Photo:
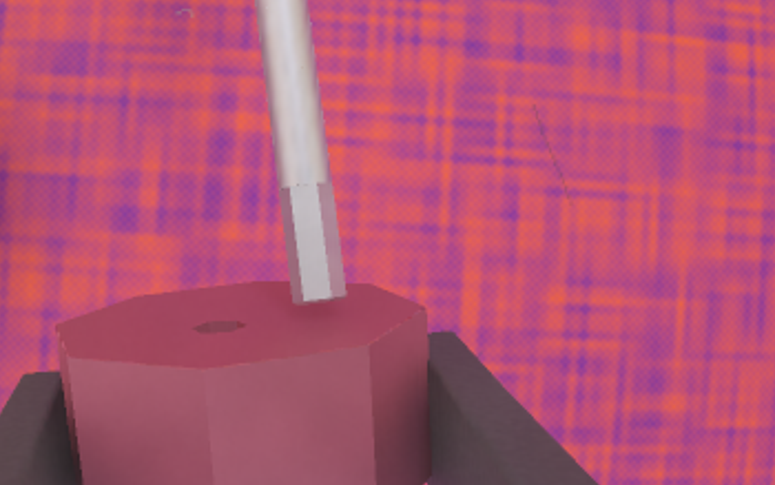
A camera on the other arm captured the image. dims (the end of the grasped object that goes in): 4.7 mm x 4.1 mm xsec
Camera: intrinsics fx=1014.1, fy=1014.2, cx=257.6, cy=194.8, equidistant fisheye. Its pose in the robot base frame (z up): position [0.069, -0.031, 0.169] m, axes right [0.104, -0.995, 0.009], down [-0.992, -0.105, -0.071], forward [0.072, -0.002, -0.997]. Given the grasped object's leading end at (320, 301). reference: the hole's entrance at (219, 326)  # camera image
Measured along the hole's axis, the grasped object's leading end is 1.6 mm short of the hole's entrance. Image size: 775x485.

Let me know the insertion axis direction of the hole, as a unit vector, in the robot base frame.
[-0.97, -0.18, -0.17]

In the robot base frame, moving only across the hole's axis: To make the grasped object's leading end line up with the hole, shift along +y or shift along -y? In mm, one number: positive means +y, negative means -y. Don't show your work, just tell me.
+8.7
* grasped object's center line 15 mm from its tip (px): (298, 129)

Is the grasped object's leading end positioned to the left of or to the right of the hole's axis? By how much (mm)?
8.8 mm right

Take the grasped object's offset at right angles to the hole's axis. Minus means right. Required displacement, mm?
8.8 mm

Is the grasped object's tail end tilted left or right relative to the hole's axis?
left

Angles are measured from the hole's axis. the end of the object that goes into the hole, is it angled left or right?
right

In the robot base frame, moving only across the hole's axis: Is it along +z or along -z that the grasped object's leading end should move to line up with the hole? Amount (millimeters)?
0.8 mm -z

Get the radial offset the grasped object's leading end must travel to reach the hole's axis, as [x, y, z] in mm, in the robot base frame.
[-1.5, 8.7, -0.8]

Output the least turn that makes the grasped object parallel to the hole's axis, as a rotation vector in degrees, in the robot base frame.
[2, -10, -2]

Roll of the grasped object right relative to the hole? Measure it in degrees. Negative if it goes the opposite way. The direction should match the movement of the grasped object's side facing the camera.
0
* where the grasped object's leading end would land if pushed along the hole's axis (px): (321, 320)

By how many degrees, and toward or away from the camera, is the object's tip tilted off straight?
11 degrees, toward the camera.

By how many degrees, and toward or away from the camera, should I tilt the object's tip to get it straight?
11 degrees, away from the camera.
